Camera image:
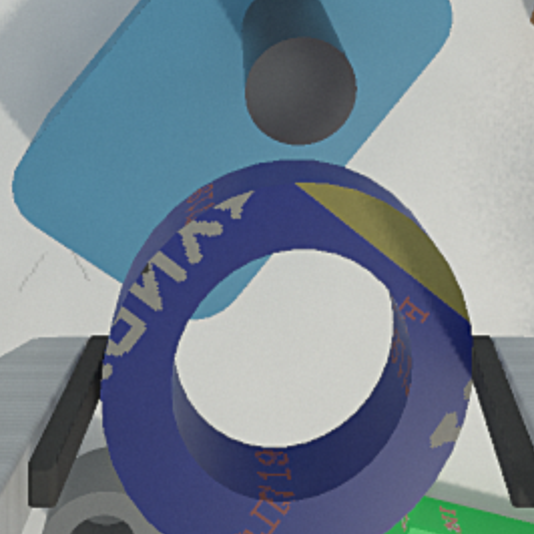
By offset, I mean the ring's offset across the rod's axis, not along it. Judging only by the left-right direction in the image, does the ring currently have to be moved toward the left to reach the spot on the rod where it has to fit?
No
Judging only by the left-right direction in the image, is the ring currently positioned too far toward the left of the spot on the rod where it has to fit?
Yes
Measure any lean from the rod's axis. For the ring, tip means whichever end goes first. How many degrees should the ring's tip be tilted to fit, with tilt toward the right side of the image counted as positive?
4°
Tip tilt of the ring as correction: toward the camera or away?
As correction, the tip should be tilted 9° toward the camera.
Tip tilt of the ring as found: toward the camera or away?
As found, the tip is tilted 9° away from the camera.
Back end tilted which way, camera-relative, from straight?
Toward the camera.
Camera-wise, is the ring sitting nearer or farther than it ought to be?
farther
